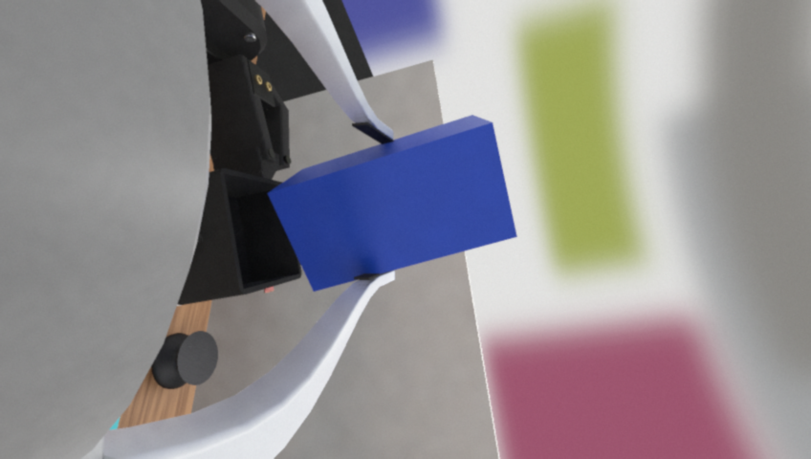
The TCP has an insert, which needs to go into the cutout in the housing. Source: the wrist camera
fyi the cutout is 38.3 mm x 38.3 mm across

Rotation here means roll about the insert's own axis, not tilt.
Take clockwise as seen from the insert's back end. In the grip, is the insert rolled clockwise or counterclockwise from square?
Counterclockwise
